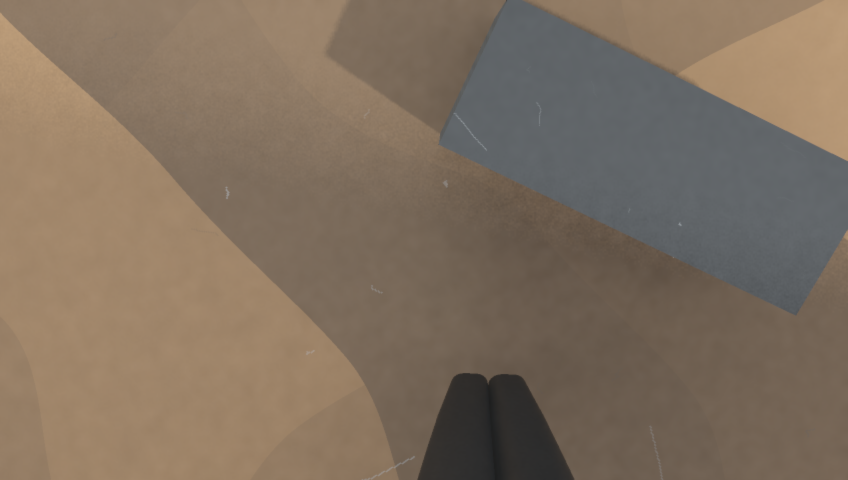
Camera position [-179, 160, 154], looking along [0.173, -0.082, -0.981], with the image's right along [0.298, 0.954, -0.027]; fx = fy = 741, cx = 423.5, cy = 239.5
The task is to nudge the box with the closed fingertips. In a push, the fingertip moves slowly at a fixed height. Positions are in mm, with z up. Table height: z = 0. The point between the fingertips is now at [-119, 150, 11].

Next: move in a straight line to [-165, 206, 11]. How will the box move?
It slides, and turns counterclockwise by about 40° (seen from above).

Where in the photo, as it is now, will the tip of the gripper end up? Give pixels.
[702, 94]

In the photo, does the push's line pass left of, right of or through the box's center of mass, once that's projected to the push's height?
Right of it

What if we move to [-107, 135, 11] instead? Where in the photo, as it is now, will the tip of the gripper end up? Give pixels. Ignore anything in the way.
[433, 465]
